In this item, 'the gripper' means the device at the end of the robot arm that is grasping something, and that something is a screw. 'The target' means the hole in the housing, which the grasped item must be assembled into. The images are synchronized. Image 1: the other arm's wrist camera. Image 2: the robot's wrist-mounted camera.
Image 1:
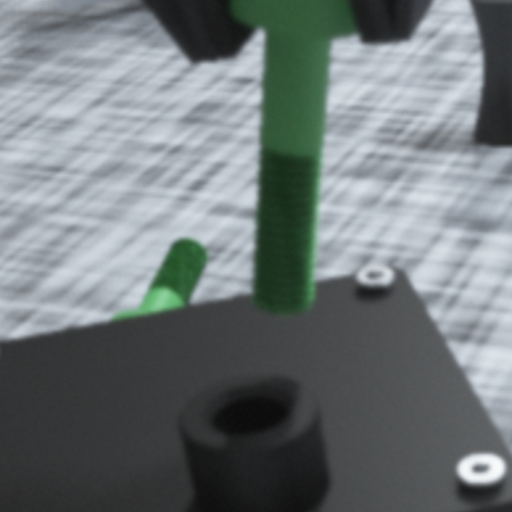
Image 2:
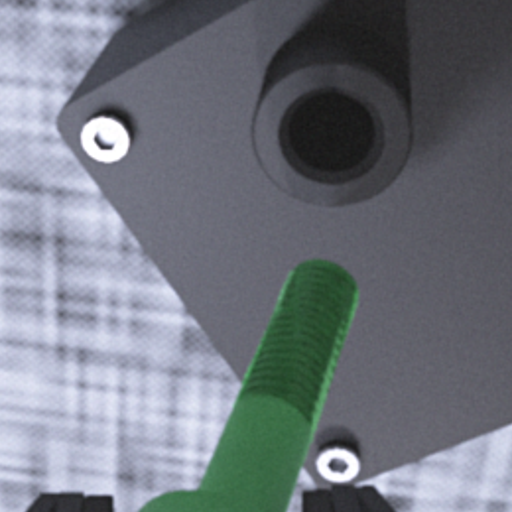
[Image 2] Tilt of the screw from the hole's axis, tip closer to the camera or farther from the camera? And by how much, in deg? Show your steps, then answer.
If it were straight, the screw would be seen about 33° from end-on
It's seen about 40° from end-on
Its tail end leans 40 - 33 = 7° farther from the camera, so its tip points closer to the camera
Final answer: 7 degrees closer
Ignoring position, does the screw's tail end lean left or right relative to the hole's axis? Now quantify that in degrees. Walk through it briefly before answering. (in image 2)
Tip at (323, 287)
20 mm back along its center line: (273, 419)
If it were straight, that would be at (312, 406)
The difference has a component of 37.6 px left
At about 11.04 px/mm, that's 37.6 / 11.04 = 3.4 mm
Its tail end leans asin(3.4 / 20) = 10° that way, so its tip points right
Final answer: 10 degrees left
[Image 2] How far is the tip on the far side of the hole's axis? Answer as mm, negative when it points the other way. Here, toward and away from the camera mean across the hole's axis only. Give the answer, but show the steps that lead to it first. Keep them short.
Image 2: tip at (323, 287), hole at (331, 136)
Image 1: tip at (281, 302), hole at (248, 409)
Let g be the gap along the axis, d the offset away from image 2's camera, and s the offset to the right in image 2
s ≈ 0.8 mm
In image 2 it looks 16.0 mm out along the axis: 0.41 g + 0.91 d - 0.01 s = 16.0
In image 1 it looks 12.7 mm out along the axis: 0.85 g + 0.45 d + 0.27 s = 12.7
Solving: g = 7.1 mm, d = 14.4 mm
Final answer: 14.4
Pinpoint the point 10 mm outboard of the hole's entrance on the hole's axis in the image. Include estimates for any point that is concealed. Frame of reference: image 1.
(234, 338)
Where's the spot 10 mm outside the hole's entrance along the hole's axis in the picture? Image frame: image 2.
(326, 179)
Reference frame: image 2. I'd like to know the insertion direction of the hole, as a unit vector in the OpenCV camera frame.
[0.11, -0.45, 0.88]
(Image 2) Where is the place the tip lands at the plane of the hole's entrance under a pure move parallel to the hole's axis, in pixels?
(327, 253)
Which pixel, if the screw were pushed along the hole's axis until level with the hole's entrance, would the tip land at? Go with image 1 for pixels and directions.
(289, 349)
